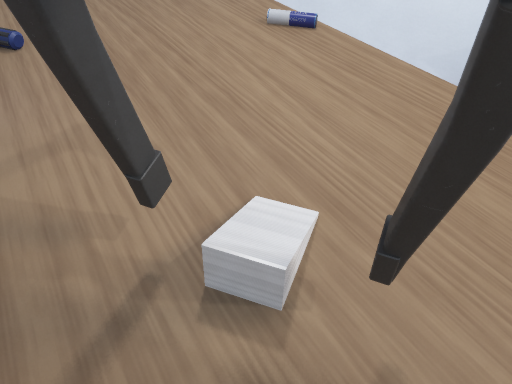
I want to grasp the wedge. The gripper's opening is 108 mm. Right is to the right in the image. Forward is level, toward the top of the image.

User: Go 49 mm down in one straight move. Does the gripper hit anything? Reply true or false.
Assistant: true
